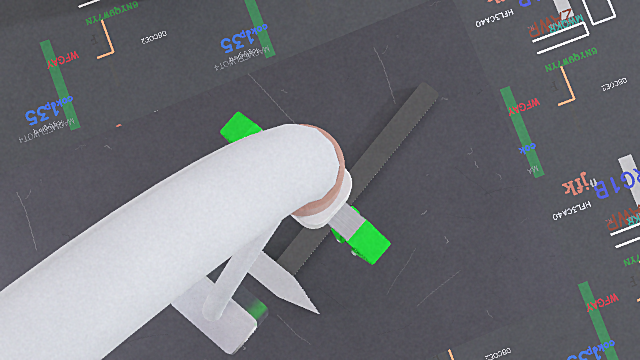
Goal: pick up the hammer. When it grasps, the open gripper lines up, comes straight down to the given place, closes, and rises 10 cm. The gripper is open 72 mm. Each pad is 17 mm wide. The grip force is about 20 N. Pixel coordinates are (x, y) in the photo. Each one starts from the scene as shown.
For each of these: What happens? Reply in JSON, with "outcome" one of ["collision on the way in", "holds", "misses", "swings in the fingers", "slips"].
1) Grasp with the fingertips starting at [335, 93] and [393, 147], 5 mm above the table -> {"outcome": "collision on the way in"}
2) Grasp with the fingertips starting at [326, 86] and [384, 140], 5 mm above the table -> {"outcome": "collision on the way in"}
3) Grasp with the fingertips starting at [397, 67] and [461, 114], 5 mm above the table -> {"outcome": "swings in the fingers"}
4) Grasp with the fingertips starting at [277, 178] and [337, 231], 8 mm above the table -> {"outcome": "holds"}
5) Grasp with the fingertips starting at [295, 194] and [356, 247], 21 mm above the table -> {"outcome": "misses"}
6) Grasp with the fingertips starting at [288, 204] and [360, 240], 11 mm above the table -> {"outcome": "holds"}
